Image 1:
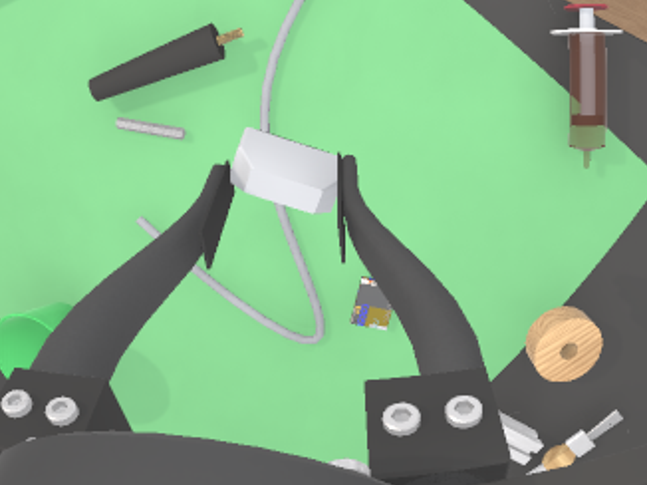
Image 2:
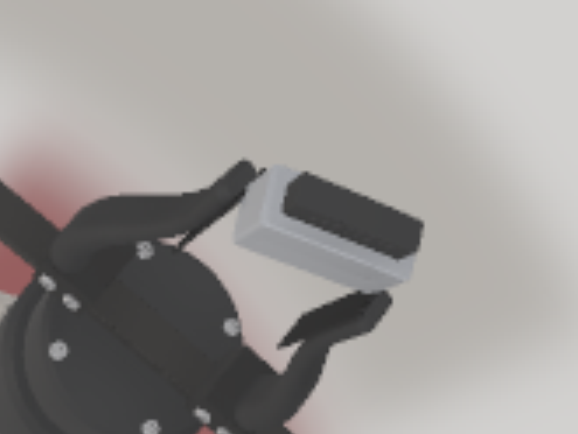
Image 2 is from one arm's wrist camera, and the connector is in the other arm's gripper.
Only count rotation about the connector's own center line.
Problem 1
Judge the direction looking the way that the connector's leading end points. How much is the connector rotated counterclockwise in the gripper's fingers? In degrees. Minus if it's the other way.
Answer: -25
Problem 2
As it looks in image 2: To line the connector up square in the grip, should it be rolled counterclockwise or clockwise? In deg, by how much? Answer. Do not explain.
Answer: clockwise, 25°
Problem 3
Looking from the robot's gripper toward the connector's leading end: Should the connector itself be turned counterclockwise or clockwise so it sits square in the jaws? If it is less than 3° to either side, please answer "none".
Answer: counterclockwise
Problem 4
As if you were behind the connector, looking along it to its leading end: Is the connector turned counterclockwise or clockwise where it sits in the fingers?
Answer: clockwise
